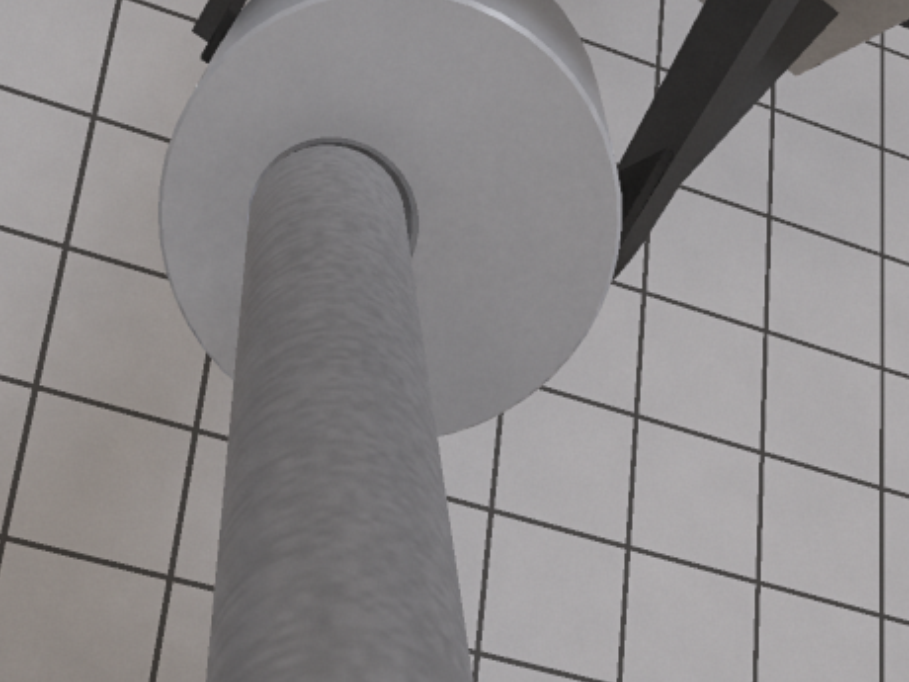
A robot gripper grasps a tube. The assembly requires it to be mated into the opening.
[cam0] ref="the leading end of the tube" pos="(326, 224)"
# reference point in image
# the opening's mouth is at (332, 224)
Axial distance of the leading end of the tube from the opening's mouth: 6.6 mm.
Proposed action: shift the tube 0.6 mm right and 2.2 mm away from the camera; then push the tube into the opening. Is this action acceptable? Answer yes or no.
No. Swing the tube's tail end 5.2 degrees left, pivoting on its tip. Then make that move, and guide it straight in.
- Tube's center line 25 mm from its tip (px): (329, 329)
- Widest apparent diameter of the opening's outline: 160 px
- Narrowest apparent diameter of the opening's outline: 154 px
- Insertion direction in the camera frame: [0.09, -0.57, 0.81]
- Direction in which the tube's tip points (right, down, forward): [0.00, -0.58, 0.81]
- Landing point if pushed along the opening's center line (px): (332, 201)
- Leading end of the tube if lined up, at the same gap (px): (327, 247)
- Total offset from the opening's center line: 2.3 mm
